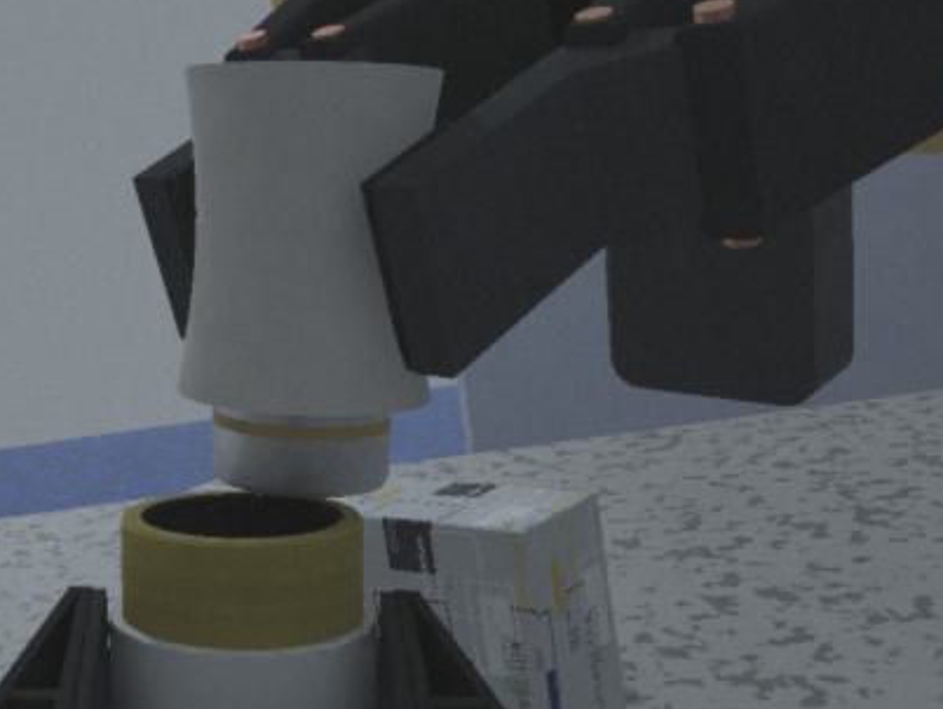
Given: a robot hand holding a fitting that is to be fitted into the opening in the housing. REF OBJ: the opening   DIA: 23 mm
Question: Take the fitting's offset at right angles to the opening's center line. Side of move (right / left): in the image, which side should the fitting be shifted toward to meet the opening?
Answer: Left
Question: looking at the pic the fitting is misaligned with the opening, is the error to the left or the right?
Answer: to the right
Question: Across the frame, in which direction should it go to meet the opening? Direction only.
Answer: left
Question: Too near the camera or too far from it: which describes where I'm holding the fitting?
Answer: Too far from it.
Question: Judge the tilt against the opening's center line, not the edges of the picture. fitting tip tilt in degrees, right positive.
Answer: -2.2
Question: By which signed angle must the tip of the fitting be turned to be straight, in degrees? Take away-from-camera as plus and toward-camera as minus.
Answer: -1.9°
